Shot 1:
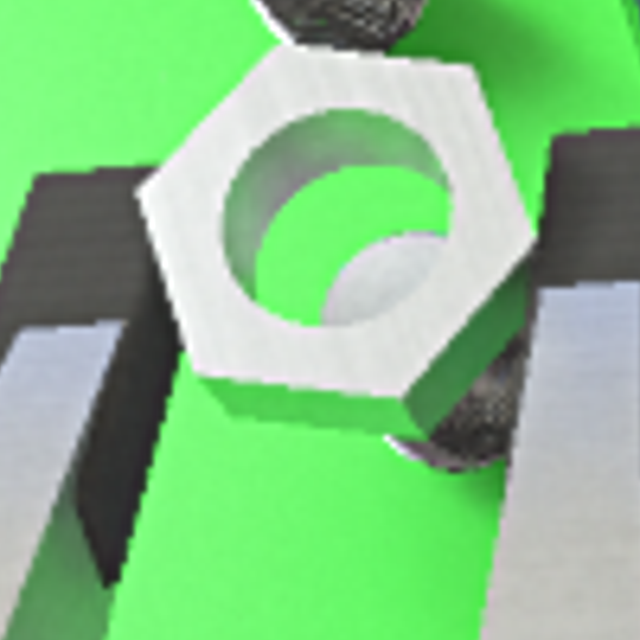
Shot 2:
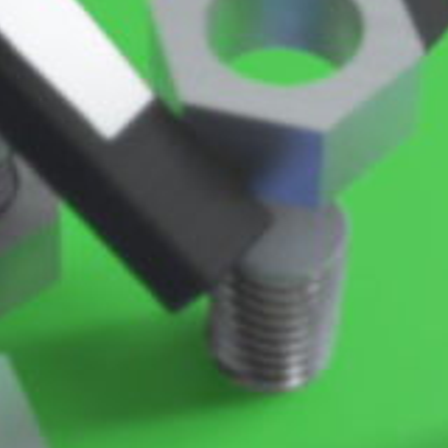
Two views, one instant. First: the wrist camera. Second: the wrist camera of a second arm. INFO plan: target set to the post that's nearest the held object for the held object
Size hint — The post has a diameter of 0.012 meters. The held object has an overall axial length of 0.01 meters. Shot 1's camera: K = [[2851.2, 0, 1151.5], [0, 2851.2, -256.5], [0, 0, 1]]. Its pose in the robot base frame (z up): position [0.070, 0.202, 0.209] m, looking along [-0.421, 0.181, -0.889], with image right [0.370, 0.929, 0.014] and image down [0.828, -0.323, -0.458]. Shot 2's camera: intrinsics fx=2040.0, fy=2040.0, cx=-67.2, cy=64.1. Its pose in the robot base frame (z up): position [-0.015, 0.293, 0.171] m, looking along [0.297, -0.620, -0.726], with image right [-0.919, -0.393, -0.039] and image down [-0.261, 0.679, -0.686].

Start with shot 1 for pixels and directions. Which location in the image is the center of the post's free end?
(408, 316)
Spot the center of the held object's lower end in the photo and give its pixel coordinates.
(365, 267)
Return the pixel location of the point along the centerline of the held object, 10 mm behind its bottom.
(337, 217)
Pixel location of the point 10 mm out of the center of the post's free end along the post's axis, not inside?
(372, 270)
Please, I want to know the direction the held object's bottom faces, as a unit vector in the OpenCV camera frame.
[-0.09, 0.45, 0.89]
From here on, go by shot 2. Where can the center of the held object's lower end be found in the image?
(279, 107)
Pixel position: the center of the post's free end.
(283, 222)
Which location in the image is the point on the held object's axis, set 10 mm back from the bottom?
(283, 26)
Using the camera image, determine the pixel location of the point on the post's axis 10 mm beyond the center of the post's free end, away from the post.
(293, 147)
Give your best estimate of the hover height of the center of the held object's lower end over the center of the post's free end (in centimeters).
1.48
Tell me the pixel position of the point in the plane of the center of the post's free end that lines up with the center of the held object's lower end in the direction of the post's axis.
(265, 220)
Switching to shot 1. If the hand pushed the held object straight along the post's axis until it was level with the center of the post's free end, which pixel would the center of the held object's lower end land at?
(419, 336)
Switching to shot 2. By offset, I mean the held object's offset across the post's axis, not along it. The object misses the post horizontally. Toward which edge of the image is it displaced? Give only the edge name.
left
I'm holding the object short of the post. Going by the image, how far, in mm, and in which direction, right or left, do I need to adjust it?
1.5 mm, right
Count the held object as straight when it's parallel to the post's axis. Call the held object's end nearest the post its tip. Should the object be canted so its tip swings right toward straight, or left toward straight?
Left
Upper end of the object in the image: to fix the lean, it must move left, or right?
right
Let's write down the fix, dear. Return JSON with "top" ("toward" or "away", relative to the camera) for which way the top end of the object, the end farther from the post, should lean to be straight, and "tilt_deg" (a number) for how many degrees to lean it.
{"top": "away", "tilt_deg": 3}
